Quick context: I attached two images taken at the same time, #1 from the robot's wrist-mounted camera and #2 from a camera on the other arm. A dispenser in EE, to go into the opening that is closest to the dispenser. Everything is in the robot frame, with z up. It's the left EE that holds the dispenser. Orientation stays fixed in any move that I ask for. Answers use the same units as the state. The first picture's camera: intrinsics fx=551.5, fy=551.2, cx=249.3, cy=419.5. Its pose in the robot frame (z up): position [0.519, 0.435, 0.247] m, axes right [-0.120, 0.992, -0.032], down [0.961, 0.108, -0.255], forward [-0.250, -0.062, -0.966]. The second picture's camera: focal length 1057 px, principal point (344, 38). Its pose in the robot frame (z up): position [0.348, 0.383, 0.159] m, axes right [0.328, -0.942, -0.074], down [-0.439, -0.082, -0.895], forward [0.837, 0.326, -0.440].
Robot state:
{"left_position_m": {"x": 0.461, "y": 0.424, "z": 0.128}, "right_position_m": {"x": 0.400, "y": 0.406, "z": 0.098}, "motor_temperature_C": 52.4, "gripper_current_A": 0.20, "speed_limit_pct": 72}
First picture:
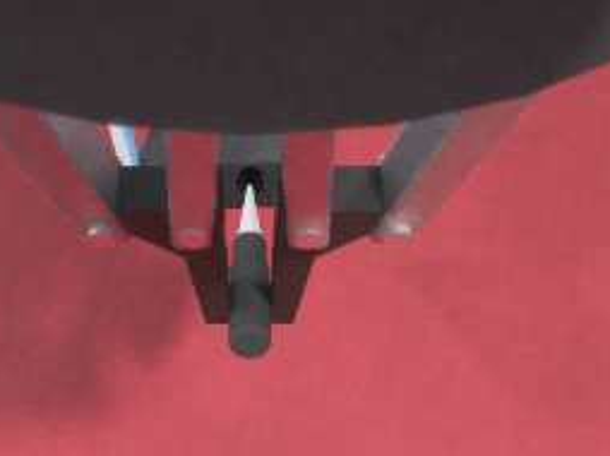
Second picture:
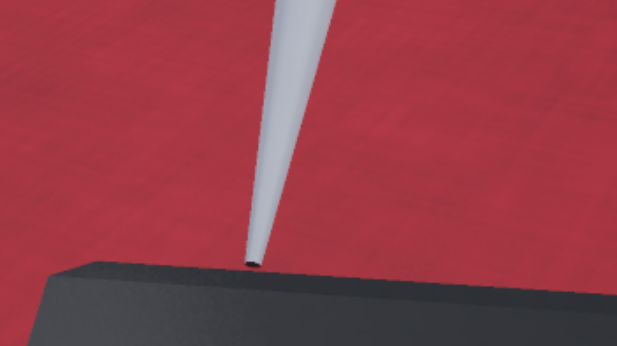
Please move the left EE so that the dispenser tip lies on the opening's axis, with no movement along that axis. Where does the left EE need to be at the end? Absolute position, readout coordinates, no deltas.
{"x": 0.461, "y": 0.424, "z": 0.128}
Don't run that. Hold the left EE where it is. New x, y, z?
{"x": 0.461, "y": 0.424, "z": 0.128}
